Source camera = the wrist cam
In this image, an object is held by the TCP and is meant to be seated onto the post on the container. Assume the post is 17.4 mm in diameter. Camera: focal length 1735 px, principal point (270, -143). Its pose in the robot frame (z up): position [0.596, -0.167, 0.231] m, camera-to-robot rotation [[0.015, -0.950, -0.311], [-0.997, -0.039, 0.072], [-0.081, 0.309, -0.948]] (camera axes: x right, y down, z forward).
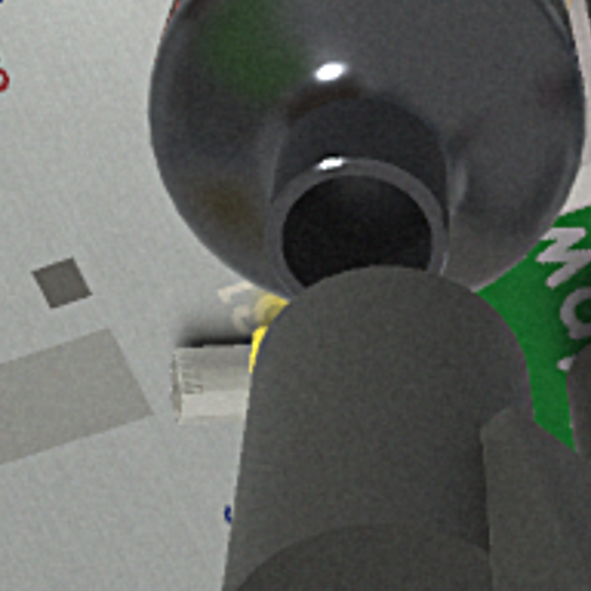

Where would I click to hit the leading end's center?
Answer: (389, 386)
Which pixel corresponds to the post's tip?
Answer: (356, 242)
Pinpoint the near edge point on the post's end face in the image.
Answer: (360, 159)
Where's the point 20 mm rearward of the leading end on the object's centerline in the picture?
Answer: (388, 566)
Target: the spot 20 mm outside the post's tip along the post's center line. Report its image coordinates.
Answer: (348, 368)
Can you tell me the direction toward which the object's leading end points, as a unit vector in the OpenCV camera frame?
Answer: [0.07, -0.30, 0.95]
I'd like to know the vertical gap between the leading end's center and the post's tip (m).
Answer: 0.0298 m
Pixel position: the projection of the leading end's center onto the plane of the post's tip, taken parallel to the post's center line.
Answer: (394, 194)
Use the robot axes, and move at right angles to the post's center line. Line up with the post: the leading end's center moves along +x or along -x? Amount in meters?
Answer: -x, 0.0053 m
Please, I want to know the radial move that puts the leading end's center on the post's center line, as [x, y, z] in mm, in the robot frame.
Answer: [-5.3, 3.4, 0.0]
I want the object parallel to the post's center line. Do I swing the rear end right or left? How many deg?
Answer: left, 0.6°
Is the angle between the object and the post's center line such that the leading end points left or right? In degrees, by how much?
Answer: left, 0.6°
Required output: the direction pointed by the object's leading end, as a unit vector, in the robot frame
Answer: [-0.01, 0.01, -1.00]
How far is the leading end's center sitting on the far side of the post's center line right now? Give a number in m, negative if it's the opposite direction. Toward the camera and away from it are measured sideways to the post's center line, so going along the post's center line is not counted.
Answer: -0.0053
